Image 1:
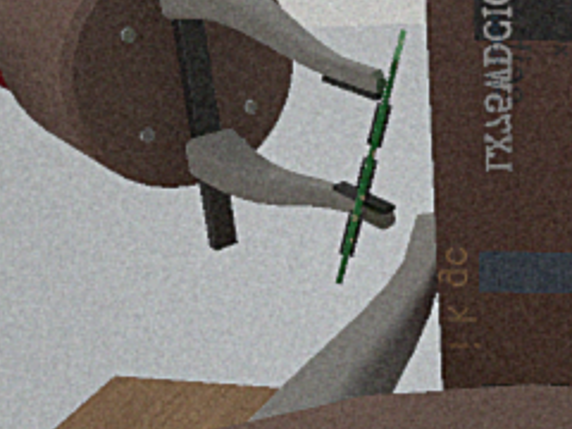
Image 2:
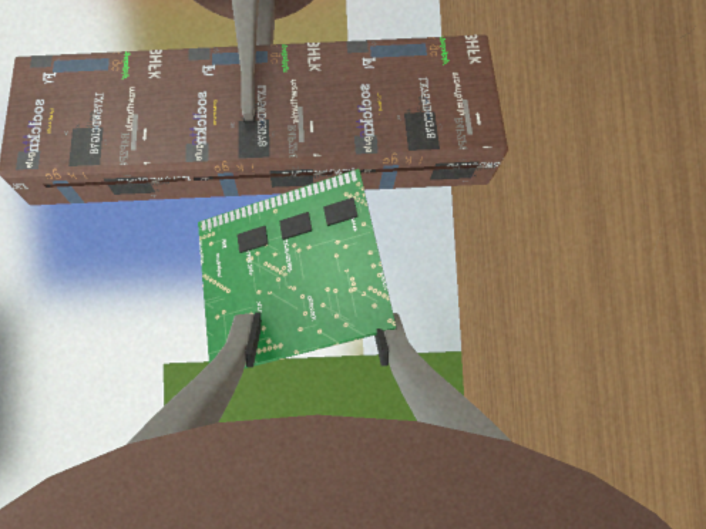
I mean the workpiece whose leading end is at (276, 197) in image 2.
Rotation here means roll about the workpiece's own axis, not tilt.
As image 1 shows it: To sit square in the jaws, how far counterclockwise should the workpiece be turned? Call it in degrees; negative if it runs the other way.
17
